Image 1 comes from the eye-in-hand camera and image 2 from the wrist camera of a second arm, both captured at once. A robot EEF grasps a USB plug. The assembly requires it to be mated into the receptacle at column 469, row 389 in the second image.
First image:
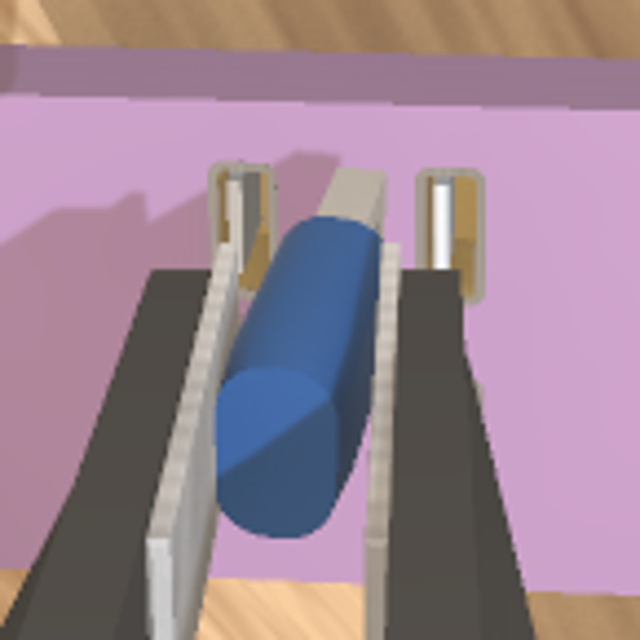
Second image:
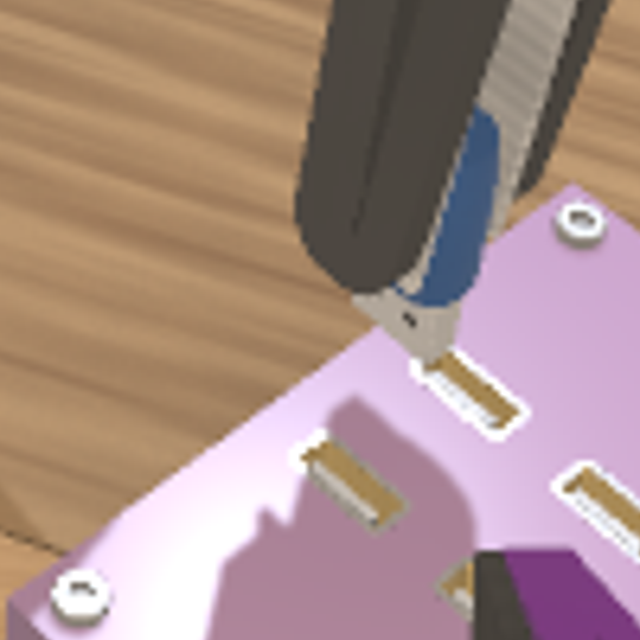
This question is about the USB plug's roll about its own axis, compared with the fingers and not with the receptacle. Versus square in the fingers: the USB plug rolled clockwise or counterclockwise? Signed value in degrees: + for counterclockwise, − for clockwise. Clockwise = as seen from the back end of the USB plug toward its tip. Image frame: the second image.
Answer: -2
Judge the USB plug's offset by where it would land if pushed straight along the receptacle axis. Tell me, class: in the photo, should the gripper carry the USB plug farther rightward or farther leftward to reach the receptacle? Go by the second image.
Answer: It should carry it farther rightward.
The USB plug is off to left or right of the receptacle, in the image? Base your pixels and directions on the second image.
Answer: Left
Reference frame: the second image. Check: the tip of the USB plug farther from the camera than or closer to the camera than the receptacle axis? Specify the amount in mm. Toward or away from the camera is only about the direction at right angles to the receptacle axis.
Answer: 3 mm closer
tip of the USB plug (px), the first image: (359, 230)
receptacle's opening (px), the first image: (450, 237)
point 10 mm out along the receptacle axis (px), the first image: (444, 287)
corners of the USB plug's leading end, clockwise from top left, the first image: (336, 165), (387, 170), (382, 295), (332, 290)
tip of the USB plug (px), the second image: (401, 324)
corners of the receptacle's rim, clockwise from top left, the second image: (416, 367), (444, 346), (523, 412), (495, 434)
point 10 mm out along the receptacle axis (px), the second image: (484, 336)
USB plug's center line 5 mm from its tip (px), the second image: (406, 297)
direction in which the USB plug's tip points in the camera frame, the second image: [-0.02, 0.62, 0.78]
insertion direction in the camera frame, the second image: [-0.07, 0.65, 0.75]
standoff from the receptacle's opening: 12 mm
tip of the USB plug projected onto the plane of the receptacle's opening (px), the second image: (386, 389)
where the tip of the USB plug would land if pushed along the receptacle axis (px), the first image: (372, 173)
